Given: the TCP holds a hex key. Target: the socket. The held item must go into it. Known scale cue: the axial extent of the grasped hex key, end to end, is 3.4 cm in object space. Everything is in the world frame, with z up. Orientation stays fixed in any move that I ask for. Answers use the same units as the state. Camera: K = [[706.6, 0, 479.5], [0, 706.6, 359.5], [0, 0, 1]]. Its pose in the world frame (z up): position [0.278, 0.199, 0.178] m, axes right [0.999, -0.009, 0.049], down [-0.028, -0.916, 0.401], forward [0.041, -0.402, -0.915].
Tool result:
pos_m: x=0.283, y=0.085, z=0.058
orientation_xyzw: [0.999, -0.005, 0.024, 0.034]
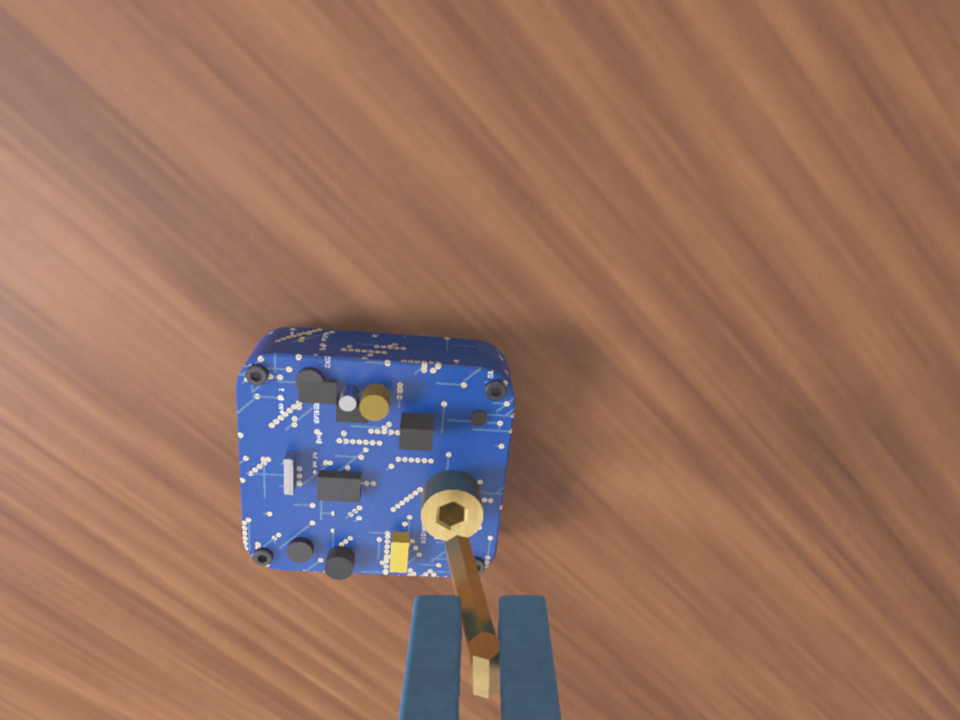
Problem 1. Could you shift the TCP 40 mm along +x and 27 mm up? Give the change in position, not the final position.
x=0.040, y=0.000, z=0.027
